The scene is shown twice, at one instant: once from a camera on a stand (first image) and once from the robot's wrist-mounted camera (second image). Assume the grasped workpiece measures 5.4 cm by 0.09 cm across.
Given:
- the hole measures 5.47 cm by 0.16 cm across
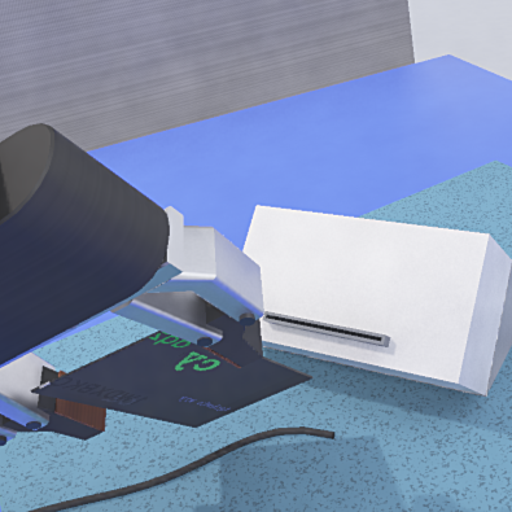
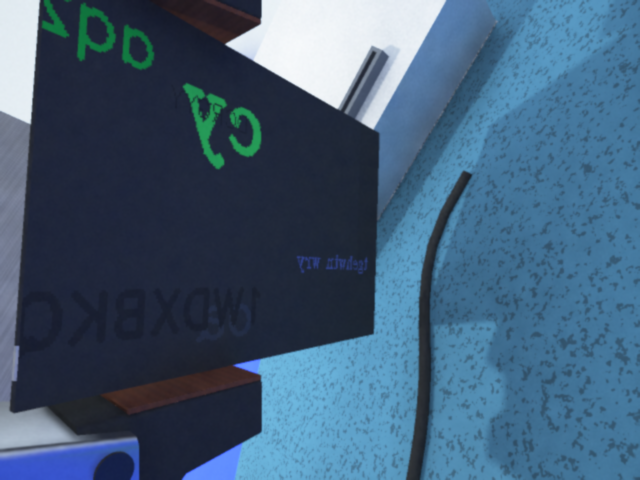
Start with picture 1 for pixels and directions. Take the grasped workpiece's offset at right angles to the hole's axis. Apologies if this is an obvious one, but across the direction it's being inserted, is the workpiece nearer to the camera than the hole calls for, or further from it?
further
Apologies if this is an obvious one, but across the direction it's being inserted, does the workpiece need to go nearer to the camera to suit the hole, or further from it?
nearer
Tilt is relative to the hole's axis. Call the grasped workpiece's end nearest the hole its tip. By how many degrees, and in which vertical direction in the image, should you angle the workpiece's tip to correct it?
2° up
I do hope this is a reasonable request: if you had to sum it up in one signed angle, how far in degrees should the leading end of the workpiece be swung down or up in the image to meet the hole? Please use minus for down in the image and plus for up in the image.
+2°
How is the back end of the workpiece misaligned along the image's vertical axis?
Tilted up
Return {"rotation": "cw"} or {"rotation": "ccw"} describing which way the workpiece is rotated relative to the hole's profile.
{"rotation": "ccw"}
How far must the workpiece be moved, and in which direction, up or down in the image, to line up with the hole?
35.9 mm up
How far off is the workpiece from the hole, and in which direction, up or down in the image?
35.9 mm down
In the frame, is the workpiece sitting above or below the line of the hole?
Below
